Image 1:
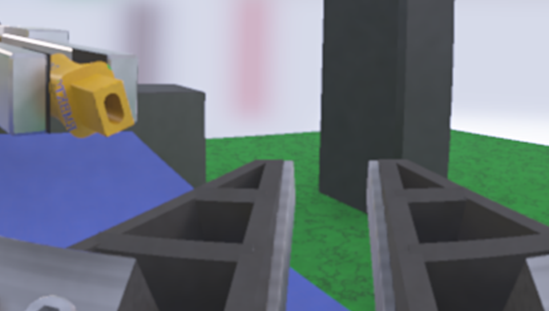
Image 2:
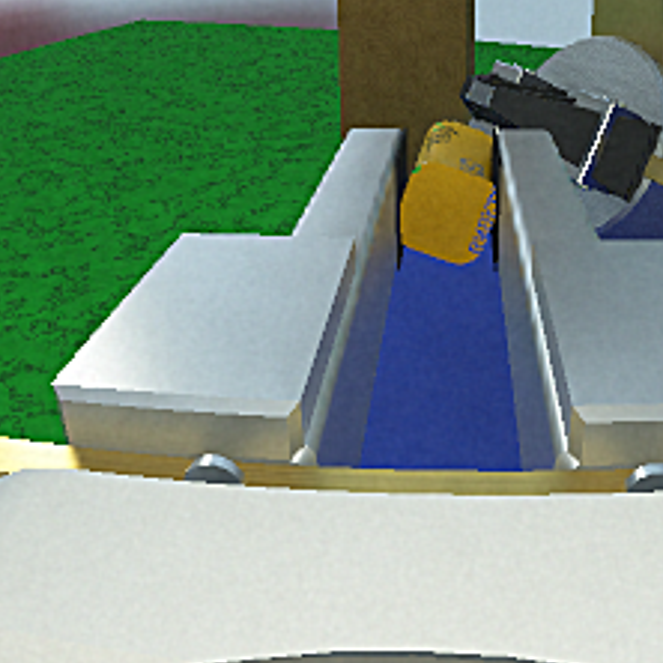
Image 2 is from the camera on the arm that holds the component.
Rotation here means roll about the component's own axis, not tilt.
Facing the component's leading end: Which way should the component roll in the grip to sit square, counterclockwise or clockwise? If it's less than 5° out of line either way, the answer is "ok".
Clockwise
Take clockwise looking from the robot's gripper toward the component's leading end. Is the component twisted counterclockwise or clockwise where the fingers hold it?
Clockwise
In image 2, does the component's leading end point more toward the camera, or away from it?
Away
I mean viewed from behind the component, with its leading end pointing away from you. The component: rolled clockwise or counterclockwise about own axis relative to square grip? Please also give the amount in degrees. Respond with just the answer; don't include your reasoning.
Clockwise, 19°
